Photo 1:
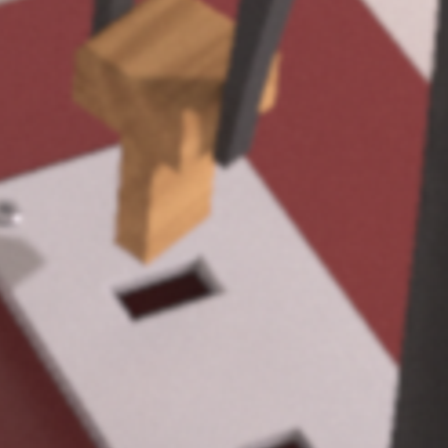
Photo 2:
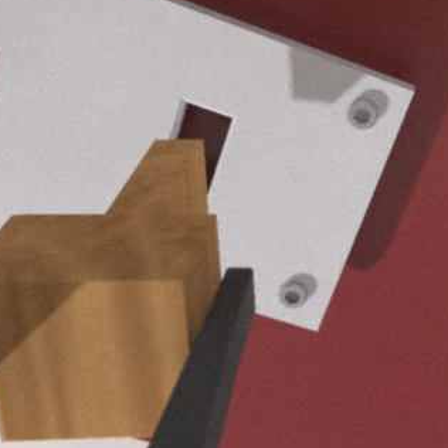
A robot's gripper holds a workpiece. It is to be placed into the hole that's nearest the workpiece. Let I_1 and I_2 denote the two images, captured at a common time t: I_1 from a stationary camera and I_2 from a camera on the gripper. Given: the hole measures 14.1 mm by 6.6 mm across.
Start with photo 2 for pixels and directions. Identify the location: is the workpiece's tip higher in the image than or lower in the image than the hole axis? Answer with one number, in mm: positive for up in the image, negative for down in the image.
+1
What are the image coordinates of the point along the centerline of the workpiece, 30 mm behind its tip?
(112, 323)
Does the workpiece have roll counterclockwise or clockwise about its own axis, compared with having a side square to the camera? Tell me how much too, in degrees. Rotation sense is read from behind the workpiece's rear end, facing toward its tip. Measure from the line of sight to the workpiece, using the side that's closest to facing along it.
counterclockwise, 28 degrees
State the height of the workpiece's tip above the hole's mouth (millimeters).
11 mm
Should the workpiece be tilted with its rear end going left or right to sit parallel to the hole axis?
left
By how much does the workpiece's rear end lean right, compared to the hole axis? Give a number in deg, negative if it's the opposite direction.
+3
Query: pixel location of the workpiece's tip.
(183, 187)
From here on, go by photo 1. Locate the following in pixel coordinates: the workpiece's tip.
(161, 229)
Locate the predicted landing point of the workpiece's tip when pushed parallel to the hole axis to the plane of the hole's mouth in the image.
(152, 283)
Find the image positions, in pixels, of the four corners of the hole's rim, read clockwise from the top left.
(108, 285), (197, 256), (221, 290), (131, 320)
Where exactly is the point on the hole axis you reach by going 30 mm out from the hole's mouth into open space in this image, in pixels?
(189, 145)
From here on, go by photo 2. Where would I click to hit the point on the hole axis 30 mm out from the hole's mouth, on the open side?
(119, 269)
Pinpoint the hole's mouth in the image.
(194, 155)
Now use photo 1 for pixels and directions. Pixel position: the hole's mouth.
(164, 288)
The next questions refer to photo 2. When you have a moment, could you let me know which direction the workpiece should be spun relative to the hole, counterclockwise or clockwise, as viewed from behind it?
Clockwise
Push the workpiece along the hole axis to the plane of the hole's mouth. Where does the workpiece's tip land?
(206, 151)
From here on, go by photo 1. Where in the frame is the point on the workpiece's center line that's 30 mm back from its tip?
(174, 78)
